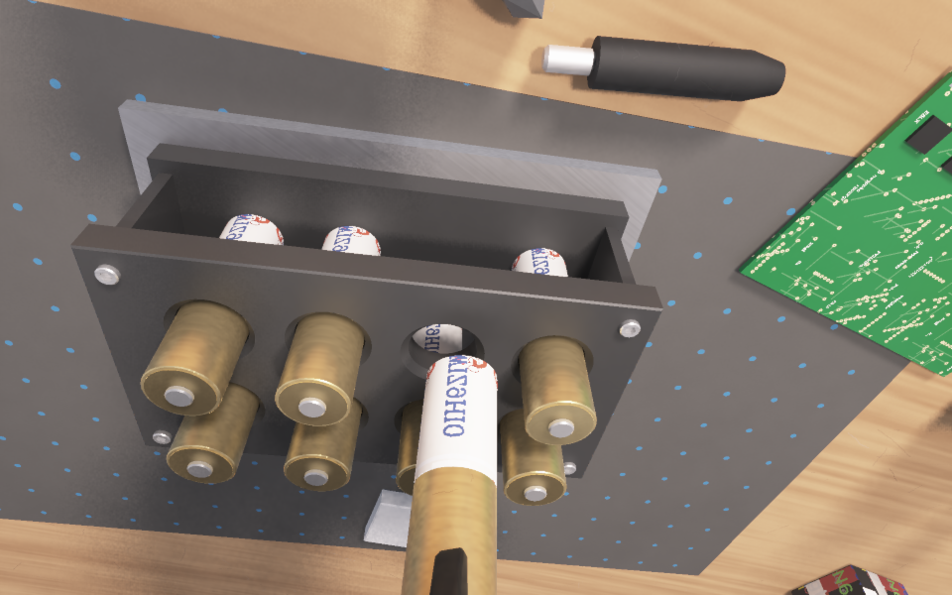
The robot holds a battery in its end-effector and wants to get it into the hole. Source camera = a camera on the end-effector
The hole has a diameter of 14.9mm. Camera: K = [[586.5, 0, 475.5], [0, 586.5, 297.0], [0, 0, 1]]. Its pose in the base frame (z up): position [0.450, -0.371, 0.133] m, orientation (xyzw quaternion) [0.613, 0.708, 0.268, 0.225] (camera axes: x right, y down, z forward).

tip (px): (461, 378)
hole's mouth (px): (442, 354)
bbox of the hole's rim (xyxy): [407, 329, 477, 377]
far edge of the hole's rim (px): (442, 377)
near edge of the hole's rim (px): (442, 329)
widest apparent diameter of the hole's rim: 69 px
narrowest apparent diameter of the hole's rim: 48 px
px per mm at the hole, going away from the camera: 3.2
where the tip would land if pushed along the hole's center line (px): (462, 350)

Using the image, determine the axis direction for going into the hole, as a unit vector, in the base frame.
[0.00, 0.00, -1.00]

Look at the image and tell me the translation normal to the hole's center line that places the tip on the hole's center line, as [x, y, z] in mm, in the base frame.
[1.9, -4.0, 0.0]

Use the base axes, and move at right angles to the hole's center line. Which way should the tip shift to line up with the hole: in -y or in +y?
-y

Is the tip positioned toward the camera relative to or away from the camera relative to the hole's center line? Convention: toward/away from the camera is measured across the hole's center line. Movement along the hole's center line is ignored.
toward

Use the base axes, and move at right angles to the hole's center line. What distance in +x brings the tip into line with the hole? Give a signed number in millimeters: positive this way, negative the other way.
1.9

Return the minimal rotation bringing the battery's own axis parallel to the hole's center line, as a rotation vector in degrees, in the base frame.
[-2, -1, 0]

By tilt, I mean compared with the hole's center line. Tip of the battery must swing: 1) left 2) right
1
